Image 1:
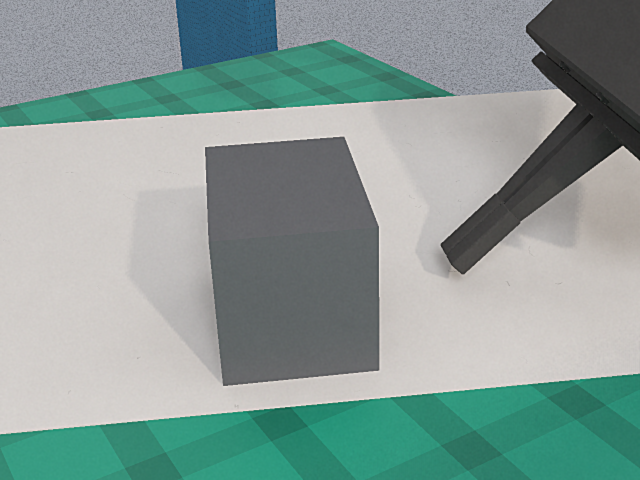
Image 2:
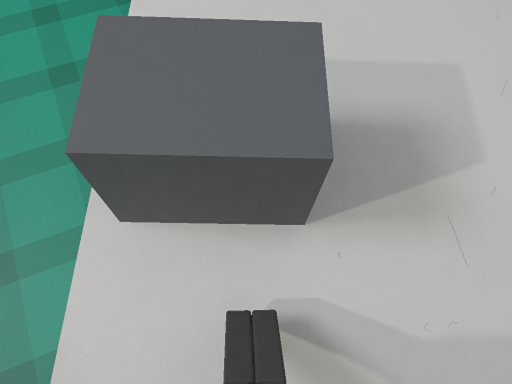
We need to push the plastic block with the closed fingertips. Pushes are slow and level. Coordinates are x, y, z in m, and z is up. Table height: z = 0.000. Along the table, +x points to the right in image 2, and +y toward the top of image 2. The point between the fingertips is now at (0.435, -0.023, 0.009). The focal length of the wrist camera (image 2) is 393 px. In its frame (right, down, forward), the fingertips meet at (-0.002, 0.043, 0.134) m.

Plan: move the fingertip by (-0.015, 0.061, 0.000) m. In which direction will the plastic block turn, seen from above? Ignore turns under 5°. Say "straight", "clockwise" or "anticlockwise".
straight
